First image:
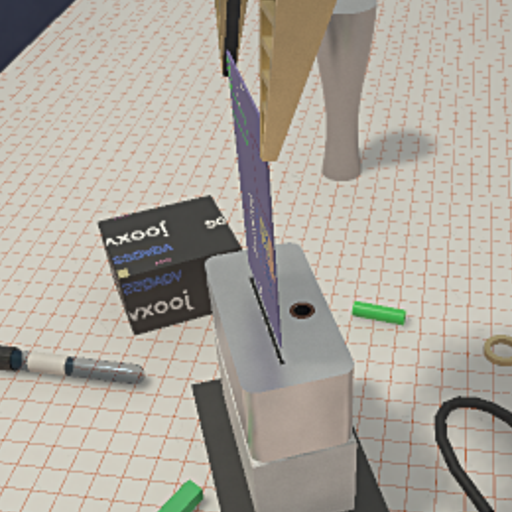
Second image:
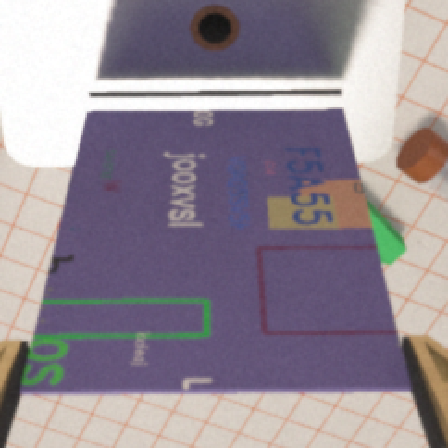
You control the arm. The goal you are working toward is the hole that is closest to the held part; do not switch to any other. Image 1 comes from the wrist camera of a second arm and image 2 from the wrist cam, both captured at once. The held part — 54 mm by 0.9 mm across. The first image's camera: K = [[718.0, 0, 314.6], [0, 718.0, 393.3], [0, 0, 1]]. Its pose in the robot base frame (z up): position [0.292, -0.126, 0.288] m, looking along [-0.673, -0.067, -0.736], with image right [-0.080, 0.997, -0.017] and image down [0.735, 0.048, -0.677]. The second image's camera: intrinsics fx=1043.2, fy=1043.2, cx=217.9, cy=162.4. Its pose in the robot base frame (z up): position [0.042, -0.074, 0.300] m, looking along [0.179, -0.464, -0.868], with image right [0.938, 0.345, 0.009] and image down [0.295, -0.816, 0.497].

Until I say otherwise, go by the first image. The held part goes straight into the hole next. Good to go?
Yes. It's lined up and straight, so slide it straight in.
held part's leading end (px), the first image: (264, 302)
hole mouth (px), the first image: (265, 317)
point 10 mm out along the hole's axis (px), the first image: (263, 298)
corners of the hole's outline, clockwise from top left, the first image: (249, 278), (253, 277), (283, 361), (279, 362)
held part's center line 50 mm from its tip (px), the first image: (253, 189)
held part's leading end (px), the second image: (215, 110)
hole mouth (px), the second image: (215, 93)
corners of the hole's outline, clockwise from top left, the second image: (92, 91), (337, 89), (337, 95), (93, 97)
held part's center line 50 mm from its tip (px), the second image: (215, 245)
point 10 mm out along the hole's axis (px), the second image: (215, 114)
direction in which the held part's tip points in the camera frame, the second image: [0.00, -0.50, 0.87]
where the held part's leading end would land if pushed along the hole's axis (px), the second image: (214, 93)
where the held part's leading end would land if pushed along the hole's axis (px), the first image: (265, 317)
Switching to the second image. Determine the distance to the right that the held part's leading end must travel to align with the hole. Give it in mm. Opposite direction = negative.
0.1
